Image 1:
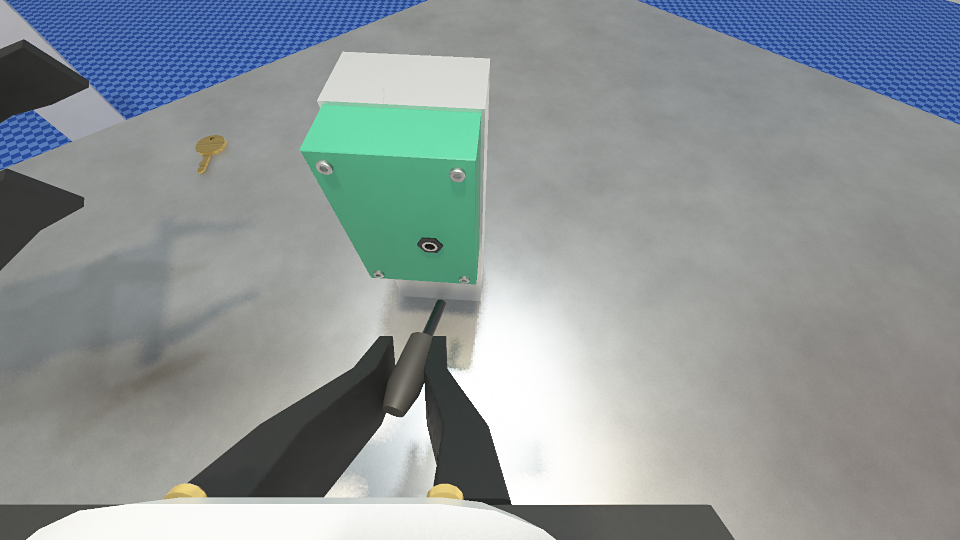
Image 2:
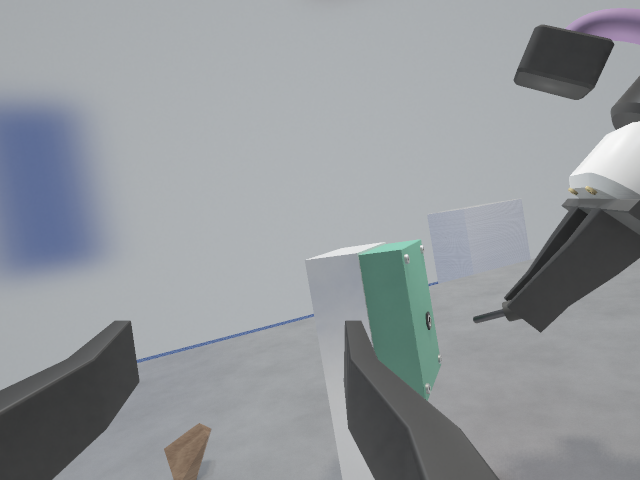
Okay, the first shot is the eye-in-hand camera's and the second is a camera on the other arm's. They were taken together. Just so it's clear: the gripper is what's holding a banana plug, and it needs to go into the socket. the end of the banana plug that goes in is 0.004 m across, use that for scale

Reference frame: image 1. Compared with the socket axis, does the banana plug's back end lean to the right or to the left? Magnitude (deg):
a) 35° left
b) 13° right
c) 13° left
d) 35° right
c
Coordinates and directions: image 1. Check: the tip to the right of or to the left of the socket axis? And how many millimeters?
Right, 8 mm
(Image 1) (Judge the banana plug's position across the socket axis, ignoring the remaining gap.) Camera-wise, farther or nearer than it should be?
Farther
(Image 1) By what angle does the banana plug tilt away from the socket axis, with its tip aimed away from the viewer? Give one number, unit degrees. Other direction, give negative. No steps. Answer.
13
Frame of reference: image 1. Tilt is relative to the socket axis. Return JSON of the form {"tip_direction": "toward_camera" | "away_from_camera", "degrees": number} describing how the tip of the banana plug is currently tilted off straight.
{"tip_direction": "away_from_camera", "degrees": 13}
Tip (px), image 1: (442, 302)
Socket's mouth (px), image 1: (429, 246)
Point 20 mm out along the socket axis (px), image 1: (421, 291)
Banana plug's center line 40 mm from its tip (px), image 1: (396, 403)
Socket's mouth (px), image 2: (429, 320)
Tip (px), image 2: (474, 320)
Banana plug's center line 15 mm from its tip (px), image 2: (501, 313)
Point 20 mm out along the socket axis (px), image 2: (467, 318)
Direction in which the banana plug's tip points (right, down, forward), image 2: [-0.73, 0.36, 0.58]
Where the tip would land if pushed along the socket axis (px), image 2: (432, 322)
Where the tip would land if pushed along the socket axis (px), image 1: (448, 252)
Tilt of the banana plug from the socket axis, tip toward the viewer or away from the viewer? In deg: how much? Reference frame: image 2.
Away, 15°
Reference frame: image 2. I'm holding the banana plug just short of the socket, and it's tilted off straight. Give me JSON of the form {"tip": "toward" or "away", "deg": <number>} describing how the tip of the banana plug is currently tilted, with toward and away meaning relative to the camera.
{"tip": "away", "deg": 15}
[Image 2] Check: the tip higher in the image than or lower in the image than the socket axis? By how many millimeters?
Lower, 1 mm
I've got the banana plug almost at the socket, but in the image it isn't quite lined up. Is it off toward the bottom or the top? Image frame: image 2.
bottom
